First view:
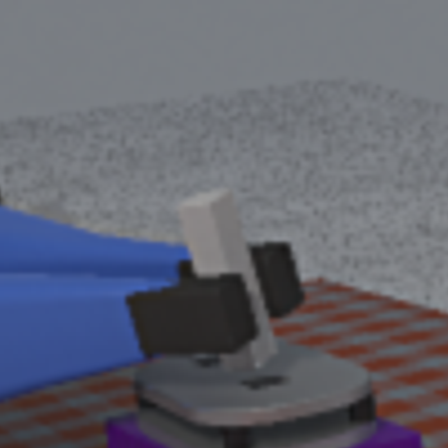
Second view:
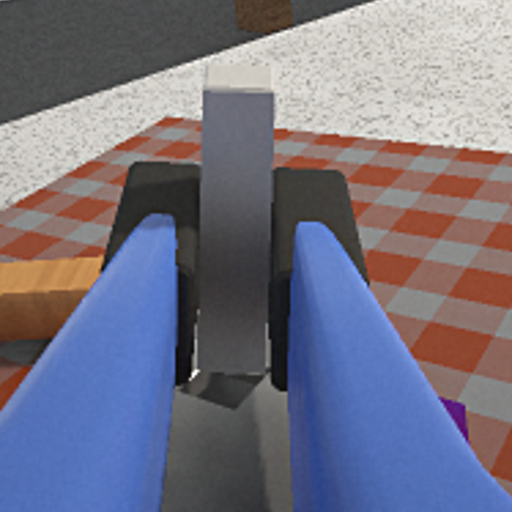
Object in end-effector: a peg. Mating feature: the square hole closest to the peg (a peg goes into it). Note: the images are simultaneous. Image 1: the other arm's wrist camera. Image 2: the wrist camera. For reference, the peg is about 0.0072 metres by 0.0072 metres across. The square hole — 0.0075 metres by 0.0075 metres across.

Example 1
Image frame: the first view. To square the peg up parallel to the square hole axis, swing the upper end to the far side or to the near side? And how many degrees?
Far side, 5°
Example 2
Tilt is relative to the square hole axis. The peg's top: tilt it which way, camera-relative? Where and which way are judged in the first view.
Away from the camera.
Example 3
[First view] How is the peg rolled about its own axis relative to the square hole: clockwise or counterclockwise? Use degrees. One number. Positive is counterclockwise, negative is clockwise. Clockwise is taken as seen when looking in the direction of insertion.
32
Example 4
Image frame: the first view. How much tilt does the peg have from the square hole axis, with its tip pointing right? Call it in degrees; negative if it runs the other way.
9
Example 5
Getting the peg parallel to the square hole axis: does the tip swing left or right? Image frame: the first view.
Left
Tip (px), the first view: [251, 361]
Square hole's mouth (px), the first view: [265, 381]
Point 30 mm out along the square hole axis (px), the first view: [245, 218]
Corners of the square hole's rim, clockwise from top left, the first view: [238, 382], [275, 373], [292, 380], [255, 389]
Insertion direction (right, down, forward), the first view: [0.11, 0.98, 0.15]
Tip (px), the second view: [231, 352]
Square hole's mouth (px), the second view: [224, 379]
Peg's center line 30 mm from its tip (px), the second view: [238, 89]
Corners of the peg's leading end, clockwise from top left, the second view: [200, 329], [264, 333], [265, 377], [196, 373]
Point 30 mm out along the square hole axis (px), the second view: [188, 116]
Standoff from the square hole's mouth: 3.9 mm
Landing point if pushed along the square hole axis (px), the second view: [236, 387]
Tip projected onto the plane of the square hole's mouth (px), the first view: [253, 383]
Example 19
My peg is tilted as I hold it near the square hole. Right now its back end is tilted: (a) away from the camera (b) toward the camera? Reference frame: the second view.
b
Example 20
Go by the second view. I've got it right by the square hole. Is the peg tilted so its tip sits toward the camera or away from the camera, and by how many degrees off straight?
Tip away from the camera, 5°
